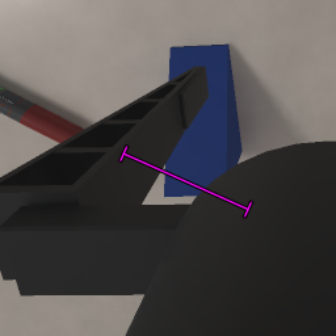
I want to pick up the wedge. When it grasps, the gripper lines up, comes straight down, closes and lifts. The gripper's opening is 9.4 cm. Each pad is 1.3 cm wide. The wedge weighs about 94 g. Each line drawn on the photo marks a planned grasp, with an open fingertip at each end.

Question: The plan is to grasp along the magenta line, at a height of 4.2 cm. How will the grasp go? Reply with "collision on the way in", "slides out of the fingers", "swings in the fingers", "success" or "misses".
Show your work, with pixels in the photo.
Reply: Open fingertips: (123, 153) and (248, 209)
Way in: clear.
The fingers overlap it by 0.8 cm from their tips.
They meet a corner or a slope.
That's too steep for friction to hold.
Answer: slides out of the fingers
